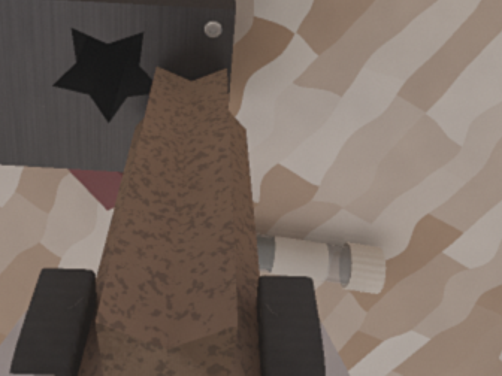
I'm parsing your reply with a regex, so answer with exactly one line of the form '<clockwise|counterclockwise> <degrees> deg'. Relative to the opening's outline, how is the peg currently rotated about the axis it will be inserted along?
counterclockwise 1.8 deg
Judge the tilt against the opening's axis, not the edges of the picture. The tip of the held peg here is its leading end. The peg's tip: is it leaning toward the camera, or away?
away
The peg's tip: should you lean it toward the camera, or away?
toward
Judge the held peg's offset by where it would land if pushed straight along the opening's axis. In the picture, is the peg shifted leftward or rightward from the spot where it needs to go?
It's shifted rightward.
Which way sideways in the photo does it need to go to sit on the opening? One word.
left
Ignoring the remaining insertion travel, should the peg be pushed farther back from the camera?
No.
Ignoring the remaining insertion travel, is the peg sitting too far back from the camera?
Yes.
